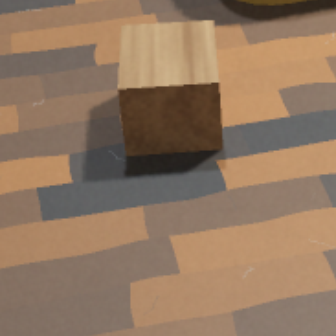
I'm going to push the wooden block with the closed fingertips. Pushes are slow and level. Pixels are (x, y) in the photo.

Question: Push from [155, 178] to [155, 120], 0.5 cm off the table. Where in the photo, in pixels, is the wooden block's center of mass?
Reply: [171, 86]

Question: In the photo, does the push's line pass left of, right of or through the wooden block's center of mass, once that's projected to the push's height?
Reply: Left of it

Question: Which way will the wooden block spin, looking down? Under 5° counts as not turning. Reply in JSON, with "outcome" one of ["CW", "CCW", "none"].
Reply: {"outcome": "CW"}
